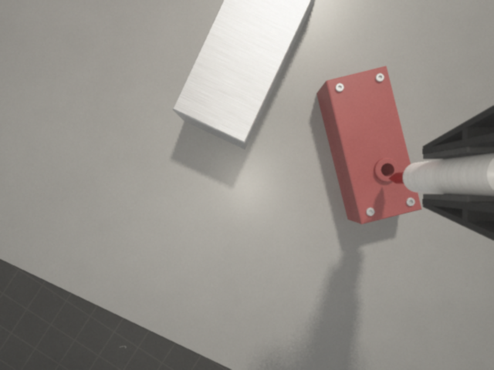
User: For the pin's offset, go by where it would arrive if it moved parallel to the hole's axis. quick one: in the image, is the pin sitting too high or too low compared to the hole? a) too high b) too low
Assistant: b
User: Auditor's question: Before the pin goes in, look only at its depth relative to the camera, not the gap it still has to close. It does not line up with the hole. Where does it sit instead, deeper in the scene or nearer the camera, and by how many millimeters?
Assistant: Nearer the camera, 1.0 mm
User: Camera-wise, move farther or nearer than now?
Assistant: Farther
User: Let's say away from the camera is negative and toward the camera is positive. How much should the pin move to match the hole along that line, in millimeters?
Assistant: -1.0 mm
